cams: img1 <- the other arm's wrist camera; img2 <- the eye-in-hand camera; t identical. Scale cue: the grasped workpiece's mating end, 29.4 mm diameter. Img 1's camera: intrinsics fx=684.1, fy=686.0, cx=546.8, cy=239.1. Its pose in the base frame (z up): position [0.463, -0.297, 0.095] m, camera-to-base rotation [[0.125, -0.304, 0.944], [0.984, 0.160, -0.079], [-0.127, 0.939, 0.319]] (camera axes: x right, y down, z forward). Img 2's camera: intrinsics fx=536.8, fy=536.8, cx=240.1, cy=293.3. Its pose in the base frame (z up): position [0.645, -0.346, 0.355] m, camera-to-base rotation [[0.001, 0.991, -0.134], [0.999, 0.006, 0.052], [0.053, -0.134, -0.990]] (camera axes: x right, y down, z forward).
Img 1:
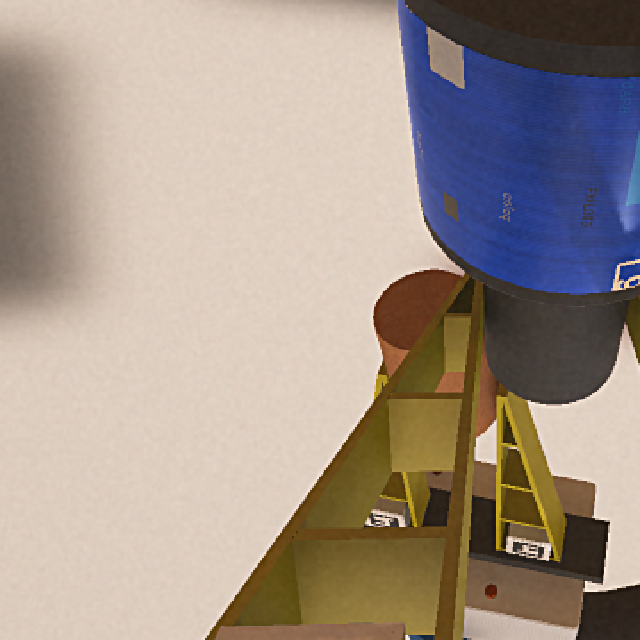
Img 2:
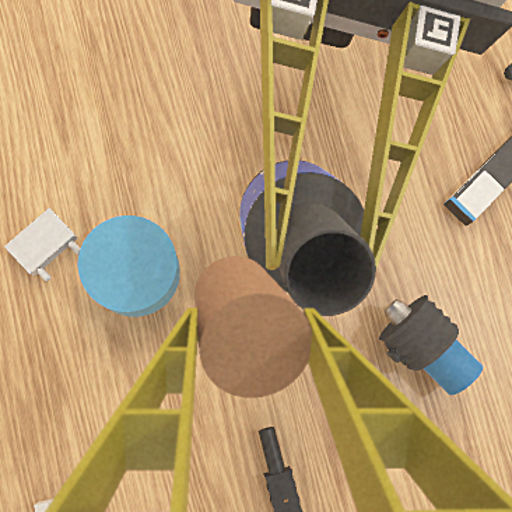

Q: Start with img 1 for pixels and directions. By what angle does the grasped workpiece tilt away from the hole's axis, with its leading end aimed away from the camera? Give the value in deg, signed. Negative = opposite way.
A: 2
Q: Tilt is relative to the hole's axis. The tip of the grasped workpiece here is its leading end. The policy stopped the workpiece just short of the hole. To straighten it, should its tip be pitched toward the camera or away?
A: Its tip should be pitched toward the camera.
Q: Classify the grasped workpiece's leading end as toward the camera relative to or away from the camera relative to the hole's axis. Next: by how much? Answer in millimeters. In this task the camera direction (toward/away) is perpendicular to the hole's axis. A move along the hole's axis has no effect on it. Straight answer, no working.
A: away, 14.8 mm
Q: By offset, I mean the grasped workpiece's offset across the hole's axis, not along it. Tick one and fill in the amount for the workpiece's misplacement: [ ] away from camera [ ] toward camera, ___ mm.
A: Away from camera, 14.8 mm
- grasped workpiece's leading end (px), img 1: (425,308)
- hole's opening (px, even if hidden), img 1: (551,346)
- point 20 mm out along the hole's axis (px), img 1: (546,389)
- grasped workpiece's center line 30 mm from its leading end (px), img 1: (444,374)
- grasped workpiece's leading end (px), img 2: (233,293)
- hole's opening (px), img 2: (330,274)
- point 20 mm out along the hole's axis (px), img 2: (343,294)
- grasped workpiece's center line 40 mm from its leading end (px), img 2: (254,342)
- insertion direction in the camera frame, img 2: [-0.05, -0.35, 0.93]
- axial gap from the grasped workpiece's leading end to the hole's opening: 2.5 mm
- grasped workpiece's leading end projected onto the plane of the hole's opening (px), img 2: (233,291)
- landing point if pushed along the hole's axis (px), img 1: (424,302)
